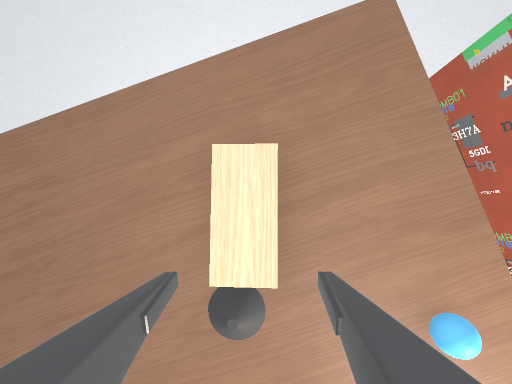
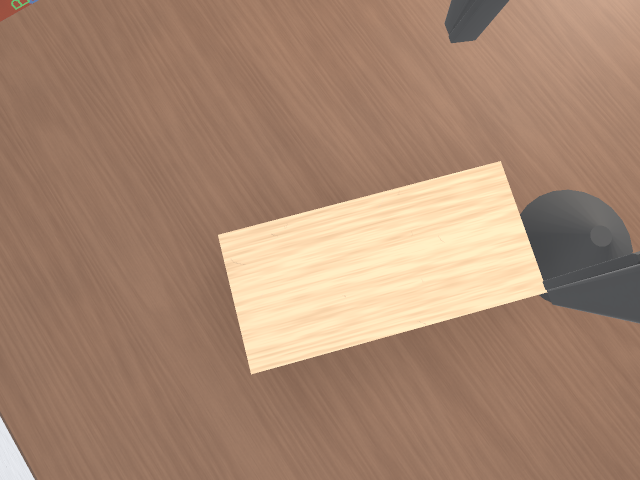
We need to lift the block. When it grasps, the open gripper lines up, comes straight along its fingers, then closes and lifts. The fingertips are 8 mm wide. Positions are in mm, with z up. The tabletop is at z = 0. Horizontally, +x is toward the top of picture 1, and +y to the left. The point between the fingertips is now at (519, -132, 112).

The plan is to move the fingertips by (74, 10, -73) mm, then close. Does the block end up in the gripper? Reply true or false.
true

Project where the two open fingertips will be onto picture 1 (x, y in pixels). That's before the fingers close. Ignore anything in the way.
(203, 154) and (282, 152)

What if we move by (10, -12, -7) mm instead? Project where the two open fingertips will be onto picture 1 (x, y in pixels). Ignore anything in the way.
(208, 253) and (339, 252)

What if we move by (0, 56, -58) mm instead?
(134, 251) and (220, 250)

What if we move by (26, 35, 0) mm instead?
(106, 221) and (239, 219)
